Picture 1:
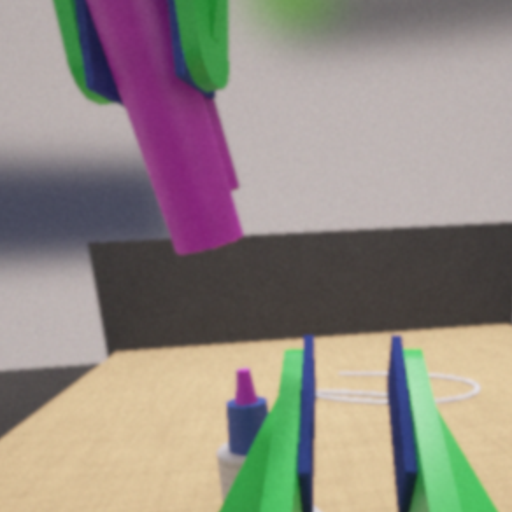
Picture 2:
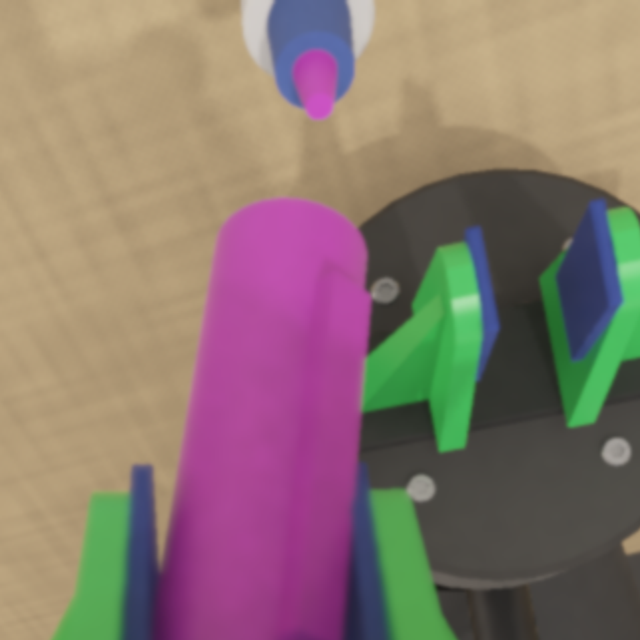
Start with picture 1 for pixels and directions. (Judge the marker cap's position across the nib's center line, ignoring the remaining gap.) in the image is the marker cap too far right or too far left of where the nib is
too far left

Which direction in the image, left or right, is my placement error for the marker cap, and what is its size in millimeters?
Left, 4 mm

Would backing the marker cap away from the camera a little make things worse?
Yes

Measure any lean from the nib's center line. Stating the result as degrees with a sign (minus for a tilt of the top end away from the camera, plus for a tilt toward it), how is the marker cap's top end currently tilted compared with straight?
+7°

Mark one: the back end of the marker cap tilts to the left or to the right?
left

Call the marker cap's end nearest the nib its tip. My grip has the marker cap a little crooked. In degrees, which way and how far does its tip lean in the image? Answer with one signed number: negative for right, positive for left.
-12°
